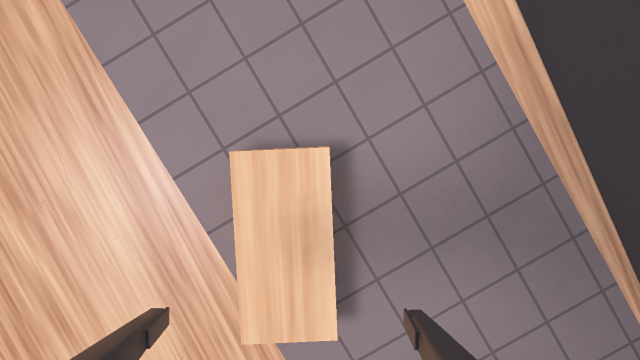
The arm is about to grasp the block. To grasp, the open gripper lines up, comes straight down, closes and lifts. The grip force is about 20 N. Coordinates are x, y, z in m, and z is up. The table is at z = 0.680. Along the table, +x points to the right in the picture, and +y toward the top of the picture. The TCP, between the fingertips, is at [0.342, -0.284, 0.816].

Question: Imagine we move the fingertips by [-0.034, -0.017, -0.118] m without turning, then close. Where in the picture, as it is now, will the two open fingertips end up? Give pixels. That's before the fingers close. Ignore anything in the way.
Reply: [178, 267] and [310, 268]

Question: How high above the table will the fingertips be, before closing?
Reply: 0.018 m

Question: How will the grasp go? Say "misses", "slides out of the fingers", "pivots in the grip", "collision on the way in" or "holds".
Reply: collision on the way in

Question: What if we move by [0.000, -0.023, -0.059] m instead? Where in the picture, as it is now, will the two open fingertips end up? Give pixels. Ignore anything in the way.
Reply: [211, 314] and [379, 315]

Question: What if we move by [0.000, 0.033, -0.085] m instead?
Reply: [221, 192] and [373, 193]

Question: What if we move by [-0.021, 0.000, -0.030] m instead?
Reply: [143, 286] and [339, 288]

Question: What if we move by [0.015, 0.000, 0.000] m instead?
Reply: [214, 315] and [448, 316]

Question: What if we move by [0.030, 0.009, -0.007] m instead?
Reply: [258, 283] and [482, 285]

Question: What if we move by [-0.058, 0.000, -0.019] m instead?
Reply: [34, 296] and [243, 297]

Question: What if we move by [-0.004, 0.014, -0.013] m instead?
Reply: [170, 264] and [387, 266]

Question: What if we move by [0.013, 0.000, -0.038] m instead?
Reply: [229, 280] and [416, 282]
